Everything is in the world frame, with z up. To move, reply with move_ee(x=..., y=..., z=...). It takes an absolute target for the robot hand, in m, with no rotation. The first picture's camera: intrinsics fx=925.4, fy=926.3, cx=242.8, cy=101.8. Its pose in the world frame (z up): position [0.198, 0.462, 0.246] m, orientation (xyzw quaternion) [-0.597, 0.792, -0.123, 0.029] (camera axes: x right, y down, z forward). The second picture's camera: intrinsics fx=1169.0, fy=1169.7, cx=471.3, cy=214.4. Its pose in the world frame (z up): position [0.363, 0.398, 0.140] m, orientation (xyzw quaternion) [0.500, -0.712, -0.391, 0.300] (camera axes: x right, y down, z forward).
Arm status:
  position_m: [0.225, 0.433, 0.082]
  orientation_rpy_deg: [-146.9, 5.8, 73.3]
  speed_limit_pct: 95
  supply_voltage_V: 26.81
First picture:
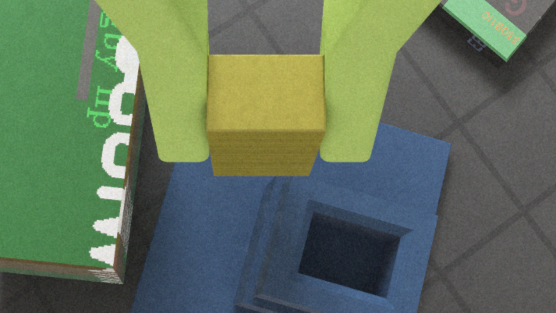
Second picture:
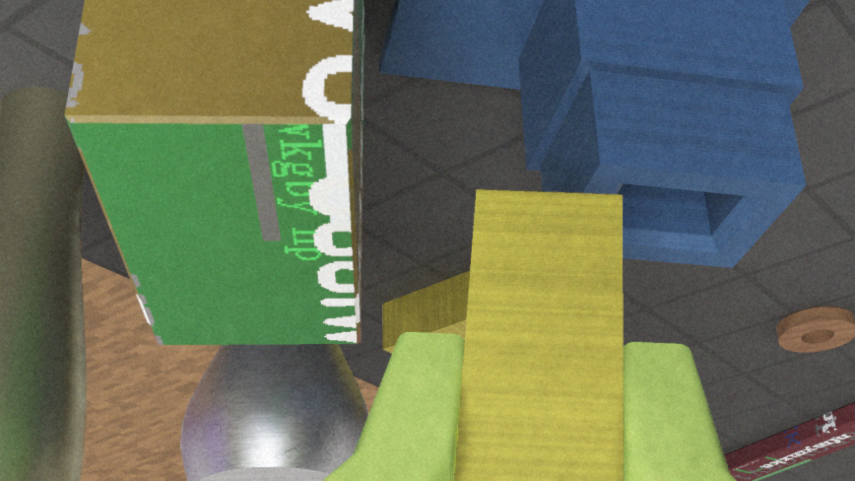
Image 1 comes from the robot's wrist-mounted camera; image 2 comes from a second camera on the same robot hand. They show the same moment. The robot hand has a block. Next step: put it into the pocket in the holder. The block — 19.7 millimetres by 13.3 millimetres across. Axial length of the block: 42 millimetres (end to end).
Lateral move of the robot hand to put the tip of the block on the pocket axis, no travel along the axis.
move_ee(x=0.198, y=0.419, z=0.082)

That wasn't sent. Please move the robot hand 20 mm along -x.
move_ee(x=0.205, y=0.433, z=0.082)
